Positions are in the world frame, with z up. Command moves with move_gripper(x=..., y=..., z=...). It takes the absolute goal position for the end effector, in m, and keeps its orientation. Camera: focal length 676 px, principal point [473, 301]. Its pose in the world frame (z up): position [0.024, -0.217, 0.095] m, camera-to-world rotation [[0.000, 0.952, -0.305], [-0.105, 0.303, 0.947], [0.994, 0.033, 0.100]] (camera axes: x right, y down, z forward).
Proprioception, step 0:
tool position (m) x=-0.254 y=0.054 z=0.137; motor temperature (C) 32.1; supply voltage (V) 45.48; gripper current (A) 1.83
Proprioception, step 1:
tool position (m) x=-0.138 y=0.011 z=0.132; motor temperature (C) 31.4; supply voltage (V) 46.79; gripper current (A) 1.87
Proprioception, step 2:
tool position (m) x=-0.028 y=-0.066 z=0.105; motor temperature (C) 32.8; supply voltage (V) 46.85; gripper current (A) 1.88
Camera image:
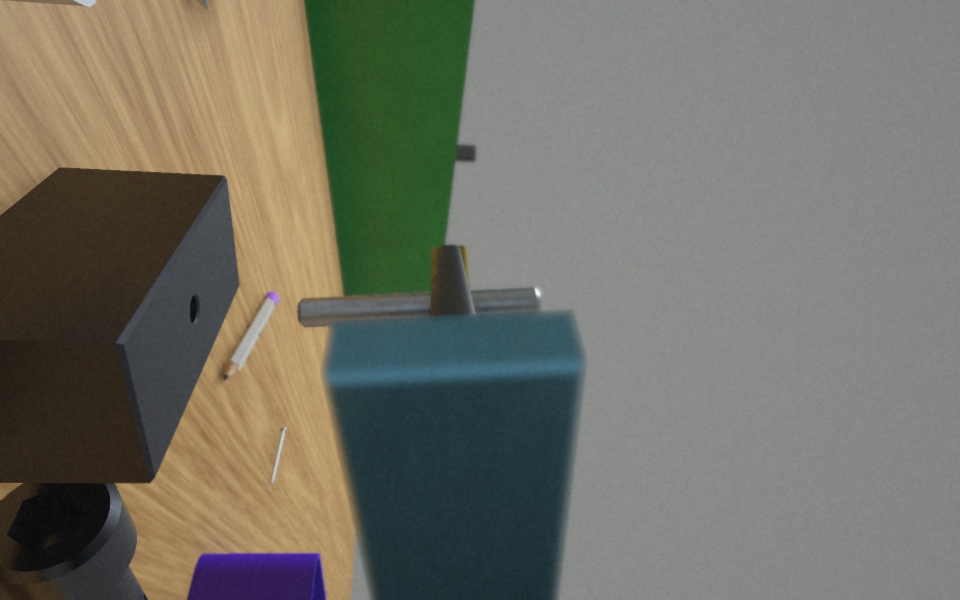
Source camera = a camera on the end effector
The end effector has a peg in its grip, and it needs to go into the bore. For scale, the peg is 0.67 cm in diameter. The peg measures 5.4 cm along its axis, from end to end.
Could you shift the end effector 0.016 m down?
move_gripper(x=-0.028, y=-0.066, z=0.089)
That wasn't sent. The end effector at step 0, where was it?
x=-0.254 y=0.054 z=0.137
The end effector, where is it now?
x=-0.028 y=-0.066 z=0.105
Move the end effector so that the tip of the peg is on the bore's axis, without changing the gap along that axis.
move_gripper(x=-0.034, y=-0.045, z=0.105)
